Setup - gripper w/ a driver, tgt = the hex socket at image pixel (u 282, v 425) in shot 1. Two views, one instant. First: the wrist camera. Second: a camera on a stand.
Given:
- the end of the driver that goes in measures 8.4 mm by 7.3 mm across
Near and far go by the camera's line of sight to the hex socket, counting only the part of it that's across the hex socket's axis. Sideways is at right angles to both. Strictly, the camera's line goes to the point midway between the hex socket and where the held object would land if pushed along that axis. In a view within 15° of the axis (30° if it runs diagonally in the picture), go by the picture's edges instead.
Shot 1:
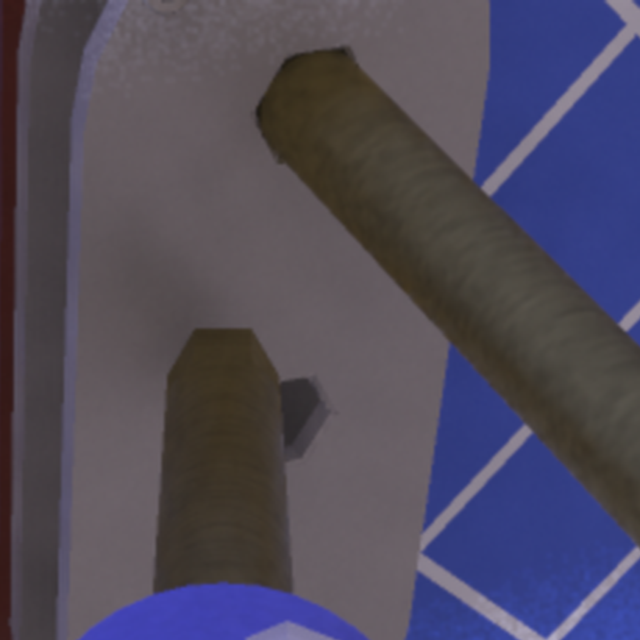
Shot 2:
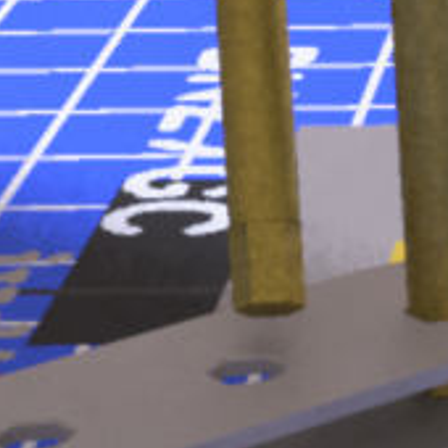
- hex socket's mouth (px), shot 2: (247, 369)
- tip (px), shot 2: (270, 312)

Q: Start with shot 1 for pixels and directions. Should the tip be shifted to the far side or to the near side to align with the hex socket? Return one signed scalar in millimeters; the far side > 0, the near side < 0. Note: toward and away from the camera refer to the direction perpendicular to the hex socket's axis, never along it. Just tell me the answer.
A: 10.7

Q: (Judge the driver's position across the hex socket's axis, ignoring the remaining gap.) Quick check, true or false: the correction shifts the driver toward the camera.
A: False
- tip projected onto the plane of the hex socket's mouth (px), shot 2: (271, 335)
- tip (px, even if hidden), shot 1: (223, 373)
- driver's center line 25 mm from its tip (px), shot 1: (223, 478)
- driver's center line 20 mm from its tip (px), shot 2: (259, 142)
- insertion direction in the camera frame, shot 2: [0.03, 0.92, 0.39]

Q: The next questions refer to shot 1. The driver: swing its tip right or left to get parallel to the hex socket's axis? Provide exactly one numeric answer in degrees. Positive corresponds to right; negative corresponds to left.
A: -10

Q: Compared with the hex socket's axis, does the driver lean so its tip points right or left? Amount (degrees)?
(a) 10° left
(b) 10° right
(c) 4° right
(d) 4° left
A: b

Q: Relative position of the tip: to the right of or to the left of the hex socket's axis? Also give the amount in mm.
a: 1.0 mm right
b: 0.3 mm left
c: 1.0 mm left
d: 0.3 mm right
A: c

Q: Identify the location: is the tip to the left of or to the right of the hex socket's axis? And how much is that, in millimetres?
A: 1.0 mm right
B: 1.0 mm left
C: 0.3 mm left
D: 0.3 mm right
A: B
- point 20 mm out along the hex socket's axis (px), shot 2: (233, 199)
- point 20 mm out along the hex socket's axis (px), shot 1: (398, 570)

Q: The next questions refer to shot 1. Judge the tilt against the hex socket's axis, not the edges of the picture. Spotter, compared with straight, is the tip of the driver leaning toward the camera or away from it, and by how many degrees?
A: Away from the camera, 29°

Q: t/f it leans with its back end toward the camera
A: true
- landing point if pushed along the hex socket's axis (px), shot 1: (207, 354)

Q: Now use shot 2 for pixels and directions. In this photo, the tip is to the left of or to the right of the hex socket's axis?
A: right

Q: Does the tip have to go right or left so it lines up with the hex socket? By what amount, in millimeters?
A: 3.1 mm left
